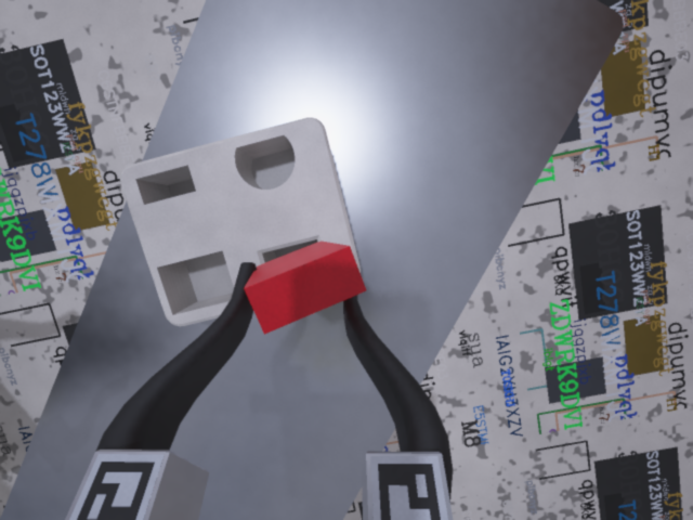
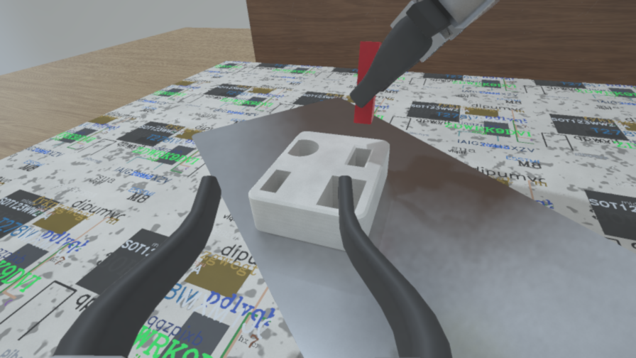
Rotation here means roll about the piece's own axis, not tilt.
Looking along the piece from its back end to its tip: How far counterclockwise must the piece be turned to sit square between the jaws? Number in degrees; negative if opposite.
-21
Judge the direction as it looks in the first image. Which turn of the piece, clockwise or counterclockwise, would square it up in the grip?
Clockwise
